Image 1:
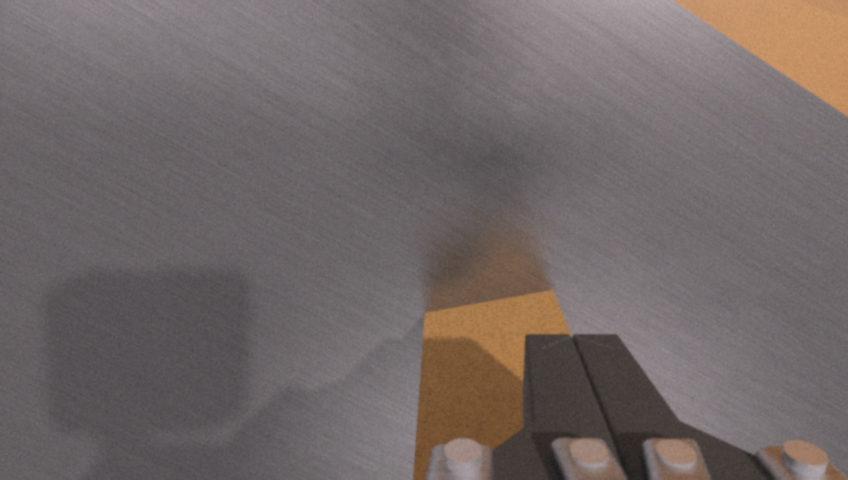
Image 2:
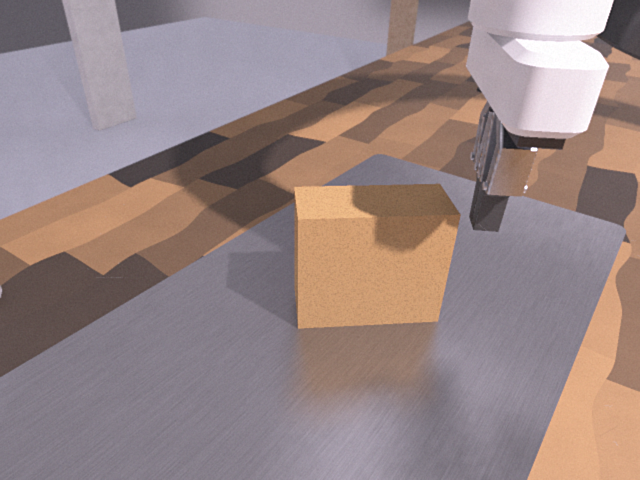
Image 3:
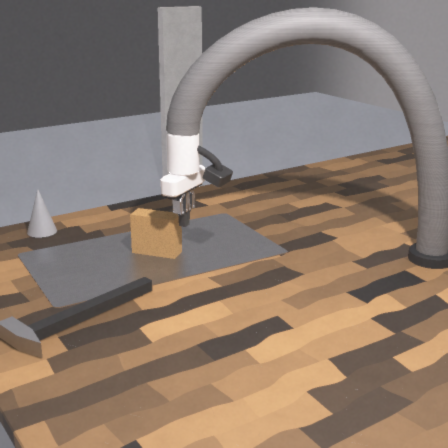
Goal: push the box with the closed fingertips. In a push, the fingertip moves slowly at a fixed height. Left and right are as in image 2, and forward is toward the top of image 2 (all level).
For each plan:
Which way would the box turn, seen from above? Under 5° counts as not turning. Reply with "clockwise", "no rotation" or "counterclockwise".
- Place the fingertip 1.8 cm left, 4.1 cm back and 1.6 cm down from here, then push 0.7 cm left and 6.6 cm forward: counterclockwise
